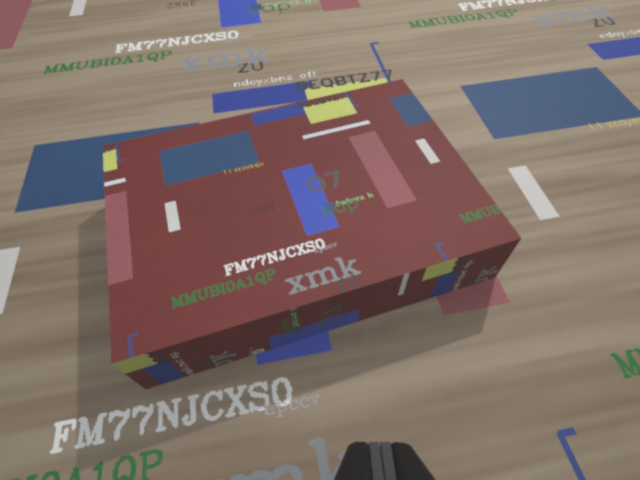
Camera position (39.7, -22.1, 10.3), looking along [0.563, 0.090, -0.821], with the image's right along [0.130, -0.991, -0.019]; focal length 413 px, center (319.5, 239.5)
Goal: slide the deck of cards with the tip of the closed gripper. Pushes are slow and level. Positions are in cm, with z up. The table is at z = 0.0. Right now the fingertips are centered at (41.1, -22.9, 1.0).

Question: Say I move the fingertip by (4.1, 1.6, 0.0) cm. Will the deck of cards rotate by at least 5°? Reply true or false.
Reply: false
